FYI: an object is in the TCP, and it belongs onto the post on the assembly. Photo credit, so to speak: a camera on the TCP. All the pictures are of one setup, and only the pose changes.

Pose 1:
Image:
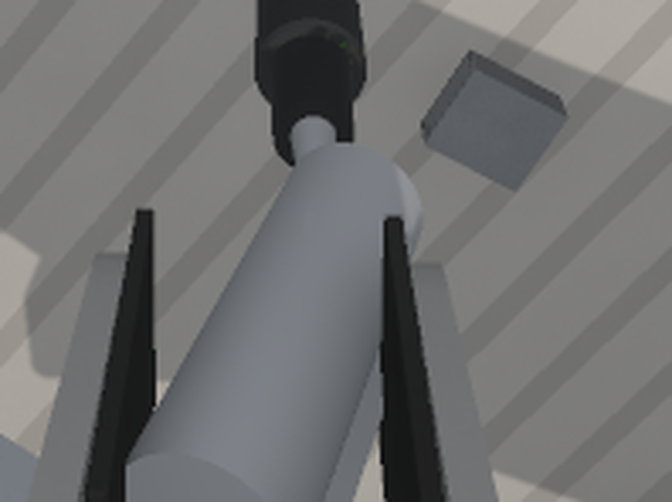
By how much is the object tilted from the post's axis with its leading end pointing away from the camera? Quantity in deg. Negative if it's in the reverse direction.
2

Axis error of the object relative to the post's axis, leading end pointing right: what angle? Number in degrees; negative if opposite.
18
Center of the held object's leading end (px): x=354, y=204
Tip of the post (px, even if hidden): x=315, y=187

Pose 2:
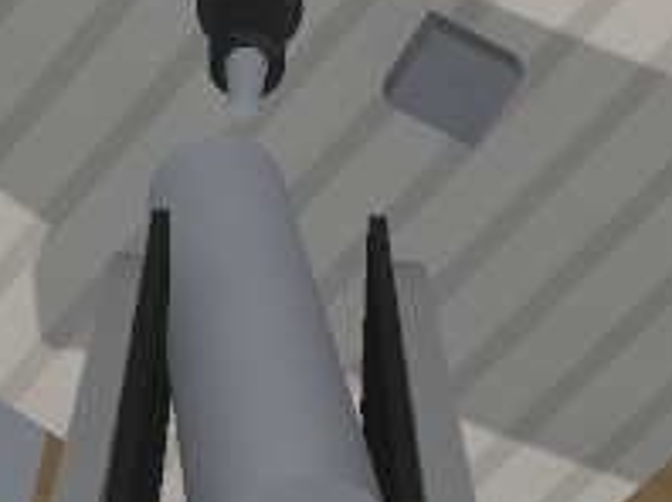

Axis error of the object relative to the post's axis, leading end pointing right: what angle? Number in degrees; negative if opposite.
-10

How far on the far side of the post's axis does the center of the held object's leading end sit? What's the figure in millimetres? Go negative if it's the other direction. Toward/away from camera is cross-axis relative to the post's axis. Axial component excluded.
3
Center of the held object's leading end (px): x=216, y=194
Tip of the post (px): x=243, y=109

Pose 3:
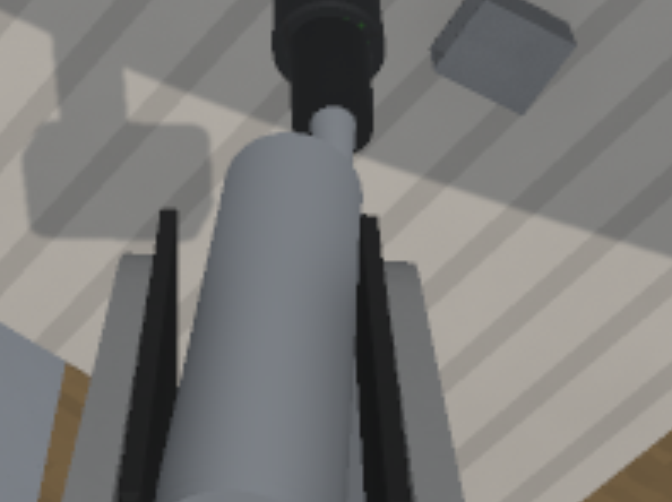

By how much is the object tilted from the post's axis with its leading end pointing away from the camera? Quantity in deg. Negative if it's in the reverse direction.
4

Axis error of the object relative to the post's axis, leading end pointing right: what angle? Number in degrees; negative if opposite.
5

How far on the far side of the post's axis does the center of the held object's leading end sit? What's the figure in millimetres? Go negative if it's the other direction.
-1
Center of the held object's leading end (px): x=293, y=190
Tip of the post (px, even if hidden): x=336, y=183

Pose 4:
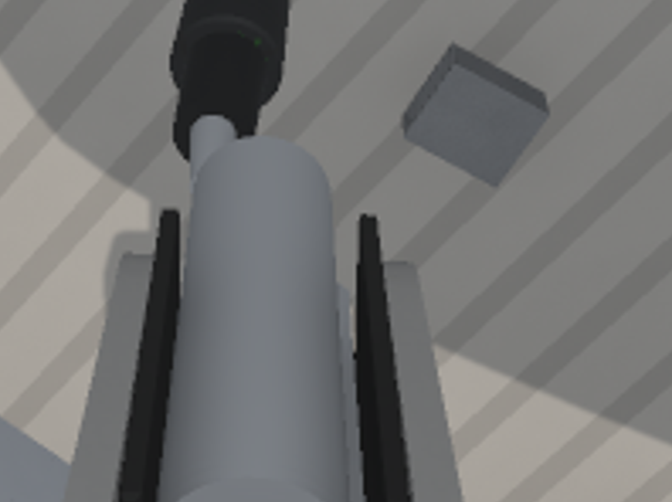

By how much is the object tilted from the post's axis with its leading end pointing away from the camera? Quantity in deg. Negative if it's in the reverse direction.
1

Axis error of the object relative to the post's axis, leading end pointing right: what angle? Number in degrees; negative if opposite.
-3
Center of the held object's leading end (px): x=261, y=195
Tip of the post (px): x=203, y=187

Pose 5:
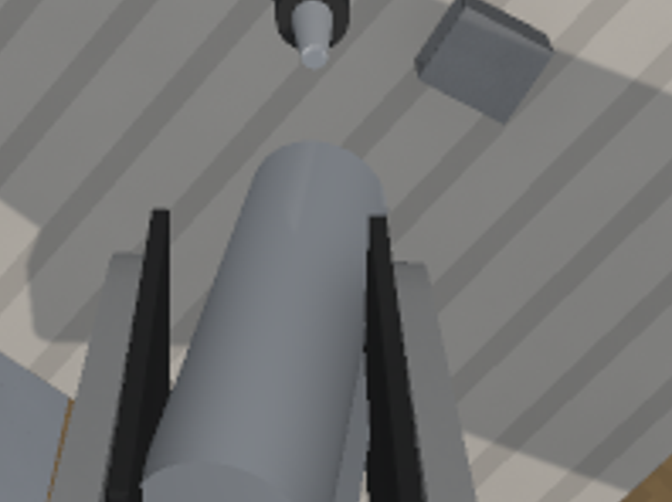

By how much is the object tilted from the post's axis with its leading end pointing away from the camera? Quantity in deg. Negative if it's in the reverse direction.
2

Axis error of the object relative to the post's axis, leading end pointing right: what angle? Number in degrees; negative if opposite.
11

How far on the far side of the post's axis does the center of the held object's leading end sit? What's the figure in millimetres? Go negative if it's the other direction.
6
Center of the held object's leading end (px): x=318, y=202
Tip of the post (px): x=314, y=57
